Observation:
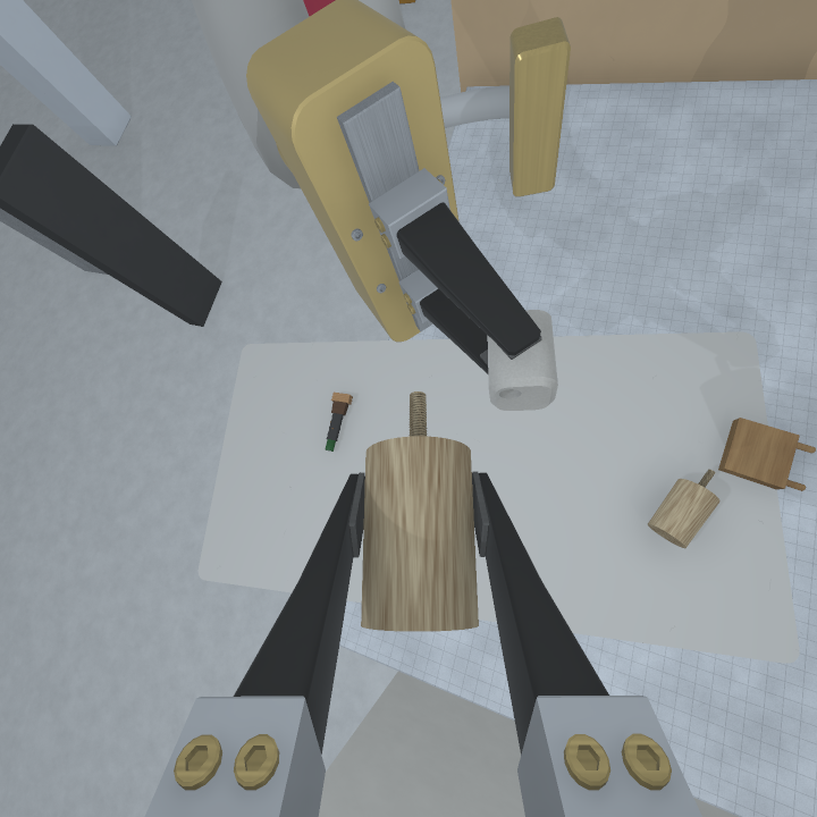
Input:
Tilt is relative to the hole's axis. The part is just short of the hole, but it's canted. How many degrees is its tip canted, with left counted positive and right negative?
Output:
+3.4°
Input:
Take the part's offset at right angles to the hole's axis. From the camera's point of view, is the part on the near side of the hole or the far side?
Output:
The near side.
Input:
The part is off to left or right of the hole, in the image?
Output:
Left
